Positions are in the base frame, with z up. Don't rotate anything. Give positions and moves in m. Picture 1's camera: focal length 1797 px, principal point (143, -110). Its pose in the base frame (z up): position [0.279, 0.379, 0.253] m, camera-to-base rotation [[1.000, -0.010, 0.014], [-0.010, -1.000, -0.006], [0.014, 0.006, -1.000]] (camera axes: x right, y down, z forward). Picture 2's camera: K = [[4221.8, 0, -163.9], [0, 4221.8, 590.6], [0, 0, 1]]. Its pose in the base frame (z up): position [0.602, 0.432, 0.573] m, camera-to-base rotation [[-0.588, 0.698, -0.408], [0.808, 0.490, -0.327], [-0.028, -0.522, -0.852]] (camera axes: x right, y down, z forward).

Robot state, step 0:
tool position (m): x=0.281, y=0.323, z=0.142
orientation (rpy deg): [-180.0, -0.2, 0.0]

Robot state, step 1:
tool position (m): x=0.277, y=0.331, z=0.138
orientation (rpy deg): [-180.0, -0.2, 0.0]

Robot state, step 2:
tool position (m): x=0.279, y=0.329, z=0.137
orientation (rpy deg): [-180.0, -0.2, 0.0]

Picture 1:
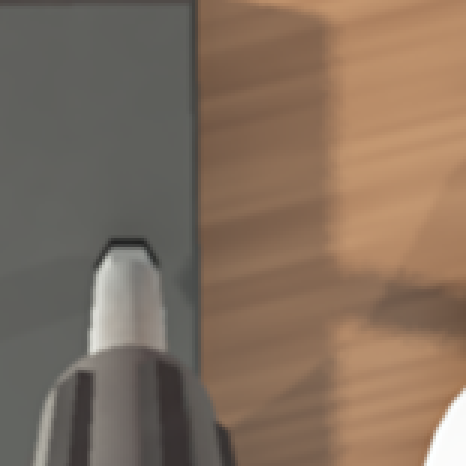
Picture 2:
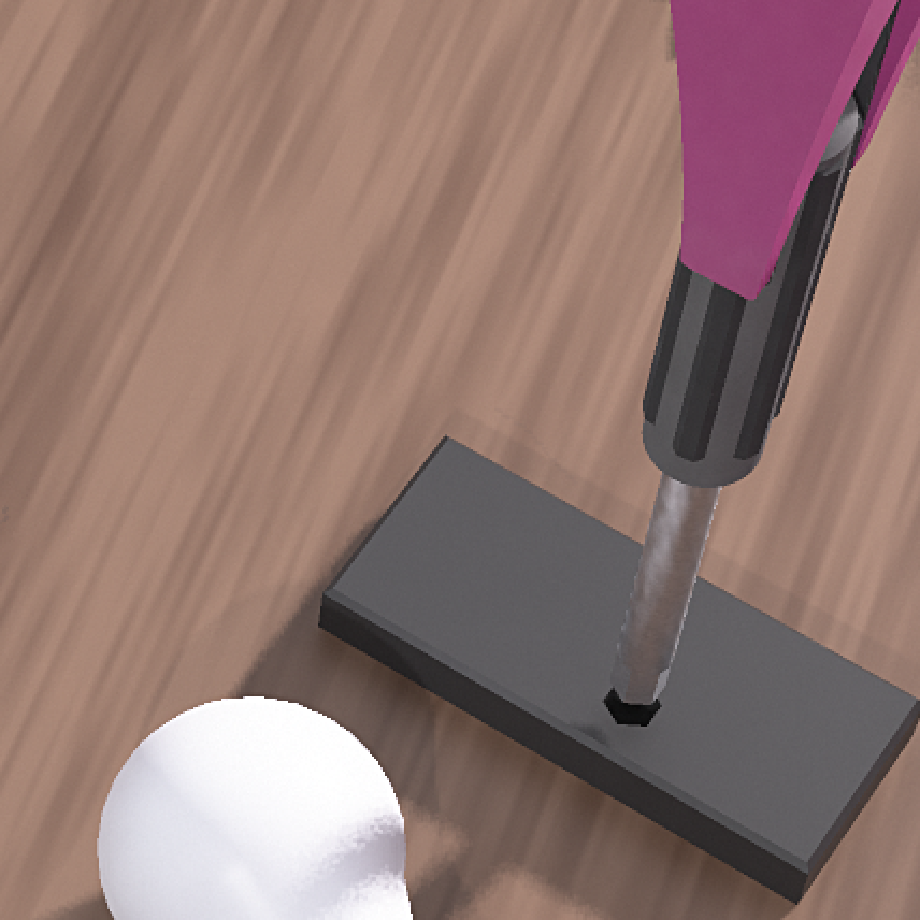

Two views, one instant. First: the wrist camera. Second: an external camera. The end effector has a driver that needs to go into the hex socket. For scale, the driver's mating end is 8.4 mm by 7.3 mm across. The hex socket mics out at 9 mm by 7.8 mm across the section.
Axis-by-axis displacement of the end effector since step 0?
x=-0.002, y=0.006, z=-0.005
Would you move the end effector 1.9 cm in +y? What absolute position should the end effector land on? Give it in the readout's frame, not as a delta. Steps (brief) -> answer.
Now at x=0.279, y=0.329, z=0.137
Move by x=0.000, y=0.019, z=0.000
x: 0.279 + 0.000 = 0.279
y: 0.329 + 0.019 = 0.348
z: 0.137 + 0.000 = 0.137
Final answer: x=0.279, y=0.348, z=0.137
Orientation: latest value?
[-180.0, -0.2, 0.0]
